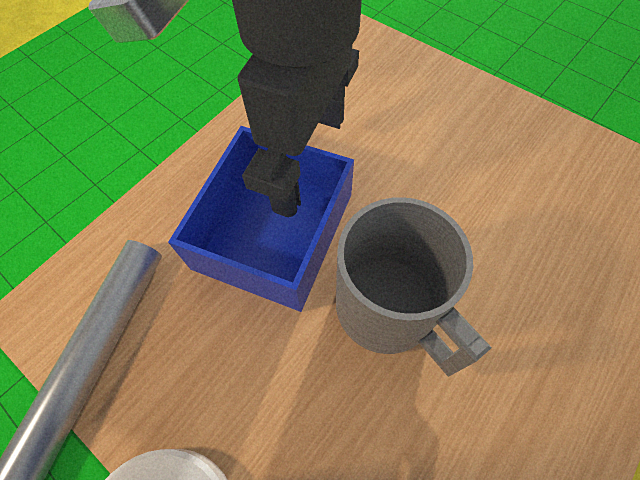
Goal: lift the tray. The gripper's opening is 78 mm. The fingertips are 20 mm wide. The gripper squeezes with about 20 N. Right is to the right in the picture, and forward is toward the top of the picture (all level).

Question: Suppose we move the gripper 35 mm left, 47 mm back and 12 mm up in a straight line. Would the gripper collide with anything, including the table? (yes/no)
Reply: yes
